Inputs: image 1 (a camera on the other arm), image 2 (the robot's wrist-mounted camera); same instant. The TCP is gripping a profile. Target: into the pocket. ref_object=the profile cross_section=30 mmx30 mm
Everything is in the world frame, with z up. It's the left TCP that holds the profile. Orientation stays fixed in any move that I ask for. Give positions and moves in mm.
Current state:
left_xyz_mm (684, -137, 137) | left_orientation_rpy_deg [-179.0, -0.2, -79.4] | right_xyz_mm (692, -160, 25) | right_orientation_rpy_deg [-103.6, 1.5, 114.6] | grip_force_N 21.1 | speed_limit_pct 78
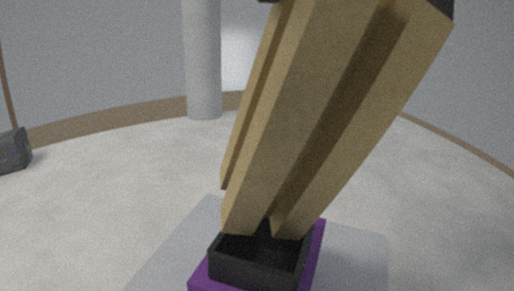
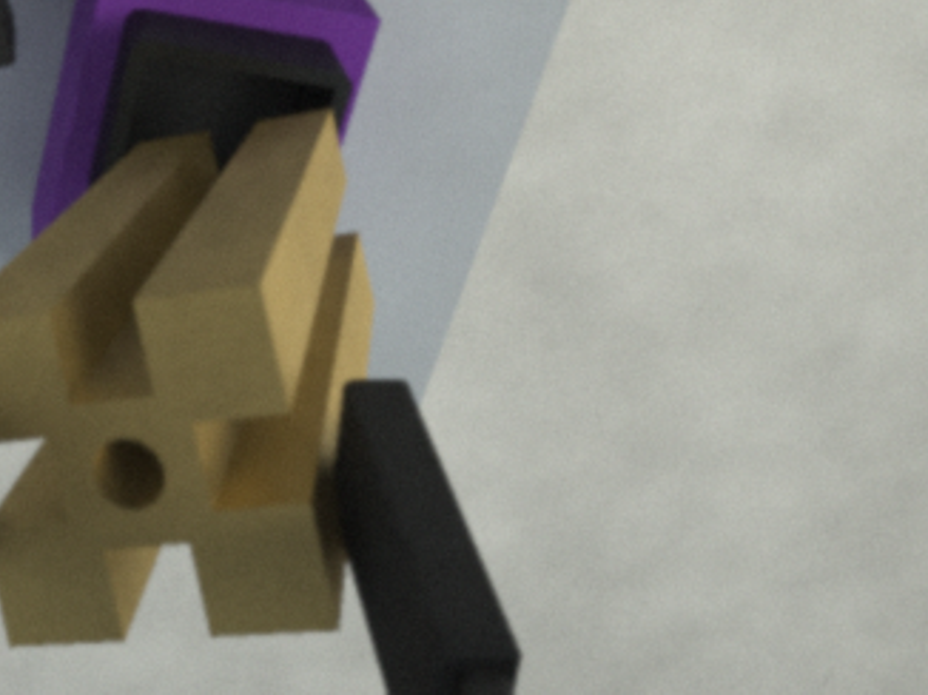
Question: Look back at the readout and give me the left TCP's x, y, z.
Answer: (684, -137, 137)
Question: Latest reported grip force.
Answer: 21.1 N
